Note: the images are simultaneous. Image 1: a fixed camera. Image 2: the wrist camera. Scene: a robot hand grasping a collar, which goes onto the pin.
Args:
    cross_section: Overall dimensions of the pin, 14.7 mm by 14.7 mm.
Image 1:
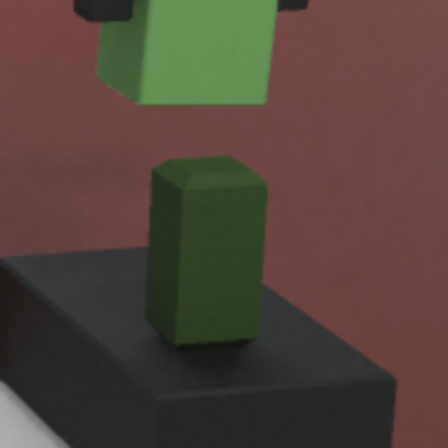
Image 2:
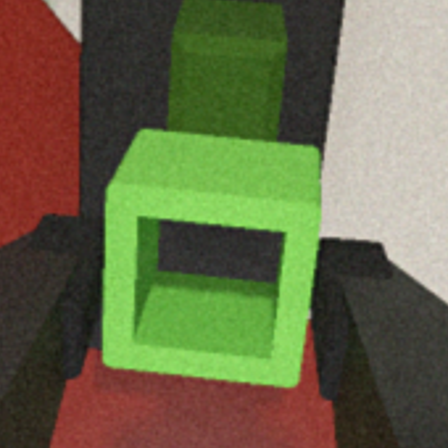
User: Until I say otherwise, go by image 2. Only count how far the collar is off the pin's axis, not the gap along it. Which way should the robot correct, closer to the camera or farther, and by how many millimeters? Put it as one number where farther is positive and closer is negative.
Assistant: -13.3 mm

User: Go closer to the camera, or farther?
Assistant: Closer.

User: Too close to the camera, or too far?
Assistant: Too far.

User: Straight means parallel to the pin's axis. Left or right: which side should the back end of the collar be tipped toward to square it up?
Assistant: Right
